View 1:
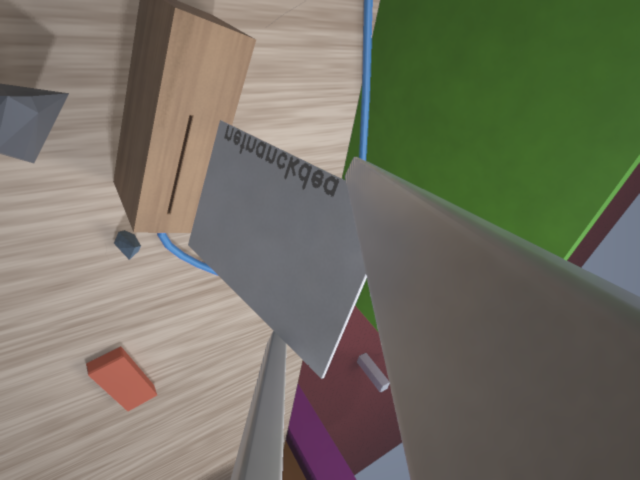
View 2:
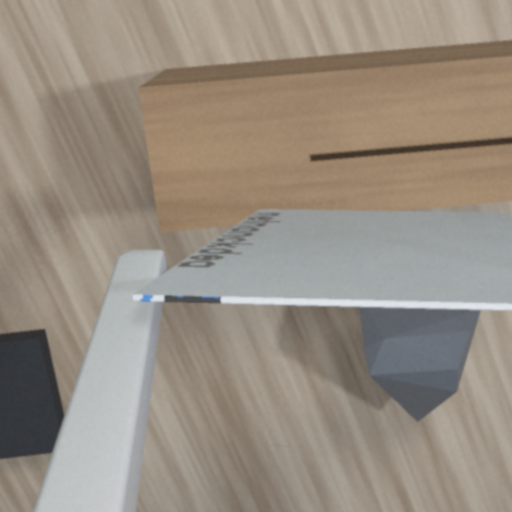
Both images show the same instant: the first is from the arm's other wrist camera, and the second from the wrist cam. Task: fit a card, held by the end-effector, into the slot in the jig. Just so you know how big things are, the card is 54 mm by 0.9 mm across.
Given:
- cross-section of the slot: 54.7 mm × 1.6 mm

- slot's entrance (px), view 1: (179, 167)
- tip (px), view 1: (203, 185)
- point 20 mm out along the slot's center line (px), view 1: (192, 187)
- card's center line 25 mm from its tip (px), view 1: (236, 209)
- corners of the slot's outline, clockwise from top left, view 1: (189, 116), (192, 117), (170, 212), (167, 212)
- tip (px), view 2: (383, 212)
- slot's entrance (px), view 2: (416, 149)
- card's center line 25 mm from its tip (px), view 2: (374, 230)
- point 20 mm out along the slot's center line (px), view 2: (426, 163)
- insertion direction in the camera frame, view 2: [-0.06, -0.32, 0.94]
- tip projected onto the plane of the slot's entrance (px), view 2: (368, 175)
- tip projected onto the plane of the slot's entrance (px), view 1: (173, 142)
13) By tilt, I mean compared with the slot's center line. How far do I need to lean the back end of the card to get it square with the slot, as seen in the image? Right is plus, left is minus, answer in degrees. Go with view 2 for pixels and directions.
9°
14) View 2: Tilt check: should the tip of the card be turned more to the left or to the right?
left
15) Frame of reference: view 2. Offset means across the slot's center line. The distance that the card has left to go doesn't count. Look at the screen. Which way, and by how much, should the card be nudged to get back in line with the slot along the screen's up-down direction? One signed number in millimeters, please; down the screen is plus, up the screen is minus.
-6.6 mm
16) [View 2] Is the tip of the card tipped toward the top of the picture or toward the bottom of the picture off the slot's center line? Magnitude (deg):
5° down
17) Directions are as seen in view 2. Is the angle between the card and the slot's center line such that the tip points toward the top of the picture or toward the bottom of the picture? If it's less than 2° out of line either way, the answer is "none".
down
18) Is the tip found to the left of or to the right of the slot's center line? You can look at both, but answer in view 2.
left
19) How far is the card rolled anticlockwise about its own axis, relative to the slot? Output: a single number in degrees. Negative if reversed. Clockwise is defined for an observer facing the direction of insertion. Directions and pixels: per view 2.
-4
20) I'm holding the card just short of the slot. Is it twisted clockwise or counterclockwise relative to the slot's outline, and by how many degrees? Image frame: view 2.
Clockwise, 4 degrees.
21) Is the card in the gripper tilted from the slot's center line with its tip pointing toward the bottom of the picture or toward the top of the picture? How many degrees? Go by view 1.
5° down
